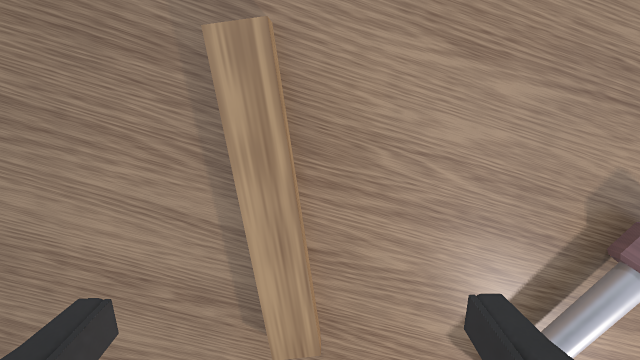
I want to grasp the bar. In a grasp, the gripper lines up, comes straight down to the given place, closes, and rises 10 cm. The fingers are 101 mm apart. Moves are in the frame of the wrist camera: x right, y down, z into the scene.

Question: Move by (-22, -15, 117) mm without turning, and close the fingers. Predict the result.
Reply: The fingers miss it, and close on air.
